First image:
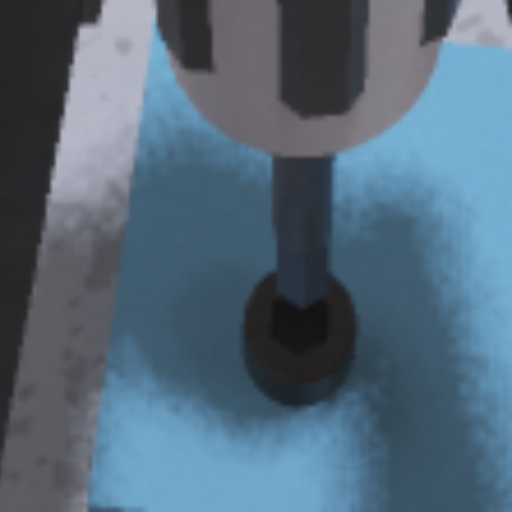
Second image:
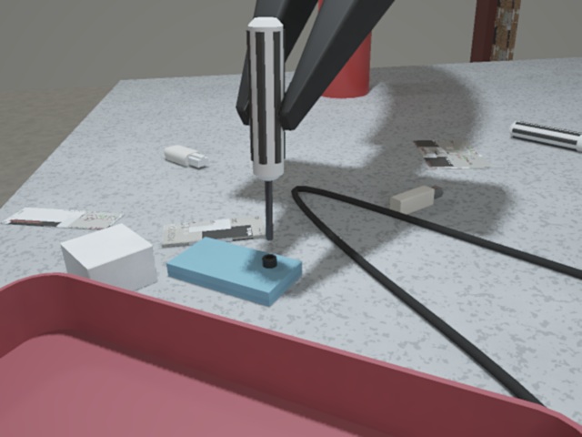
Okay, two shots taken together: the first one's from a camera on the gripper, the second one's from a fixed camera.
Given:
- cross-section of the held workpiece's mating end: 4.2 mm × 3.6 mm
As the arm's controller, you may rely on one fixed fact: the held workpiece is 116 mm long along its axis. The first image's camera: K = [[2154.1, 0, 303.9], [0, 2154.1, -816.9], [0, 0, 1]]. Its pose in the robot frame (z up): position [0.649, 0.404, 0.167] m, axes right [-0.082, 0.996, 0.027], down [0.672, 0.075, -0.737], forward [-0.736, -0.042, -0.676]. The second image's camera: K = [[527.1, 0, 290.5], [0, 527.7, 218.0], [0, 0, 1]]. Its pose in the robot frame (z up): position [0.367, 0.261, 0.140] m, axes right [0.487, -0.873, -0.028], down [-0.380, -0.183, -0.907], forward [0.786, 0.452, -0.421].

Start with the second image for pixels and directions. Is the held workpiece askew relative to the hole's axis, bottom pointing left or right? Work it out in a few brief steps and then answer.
Bottom at (269, 239)
50 mm back along its center line: (267, 154)
If it were straight, that would be at (265, 154)
The difference has a component of 2.7 px right
At about 1.92 px/mm, that's 2.7 / 1.92 = 1.4 mm
Its back end leans asin(1.4 / 50) = 2° that way, so its bottom points left
Final answer: Left
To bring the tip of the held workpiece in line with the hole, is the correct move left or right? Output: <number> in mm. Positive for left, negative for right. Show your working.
Bottom at (269, 239), hole at (269, 257)
Gap along the axis ≈ 10.7 mm
Pushed straight in, it lands at (270, 256)
Its miss has a component of 0.9 px right
Scale that way ≈ 1.76 px/mm
Offset = 0.9 / 1.76 = 0.5 mm
Final answer: +0.5
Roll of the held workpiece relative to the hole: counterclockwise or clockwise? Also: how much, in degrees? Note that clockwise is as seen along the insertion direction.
5 degrees counterclockwise
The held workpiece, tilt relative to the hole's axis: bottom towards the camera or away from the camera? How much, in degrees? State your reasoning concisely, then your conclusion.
If it were straight, the held workpiece would be seen about 63° from end-on
It's seen about 63° from end-on
Its back end leans 63 - 63 = 0°
Final answer: 0 degrees
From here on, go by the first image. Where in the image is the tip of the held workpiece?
(303, 279)
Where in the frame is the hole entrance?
(300, 320)
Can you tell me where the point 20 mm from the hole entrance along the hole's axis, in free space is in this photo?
(307, 209)
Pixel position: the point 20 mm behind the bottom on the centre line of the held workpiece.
(303, 160)
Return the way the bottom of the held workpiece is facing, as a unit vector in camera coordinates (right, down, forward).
[0.00, 0.73, 0.68]
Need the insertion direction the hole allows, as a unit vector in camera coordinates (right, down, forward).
[-0.03, 0.74, 0.68]
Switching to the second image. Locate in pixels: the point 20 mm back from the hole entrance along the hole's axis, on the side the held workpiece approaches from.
(267, 225)
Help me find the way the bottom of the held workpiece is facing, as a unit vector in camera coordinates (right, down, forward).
[0.00, 0.91, 0.42]
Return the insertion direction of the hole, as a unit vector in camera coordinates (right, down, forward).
[0.03, 0.91, 0.42]
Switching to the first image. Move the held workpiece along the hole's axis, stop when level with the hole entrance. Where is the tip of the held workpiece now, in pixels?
(299, 335)
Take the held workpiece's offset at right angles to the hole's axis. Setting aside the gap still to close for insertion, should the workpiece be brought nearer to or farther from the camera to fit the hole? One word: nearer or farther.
farther
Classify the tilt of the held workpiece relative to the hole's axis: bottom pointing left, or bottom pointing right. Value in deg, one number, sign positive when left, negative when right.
-2
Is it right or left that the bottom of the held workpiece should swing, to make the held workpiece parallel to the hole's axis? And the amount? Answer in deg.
2 degrees left
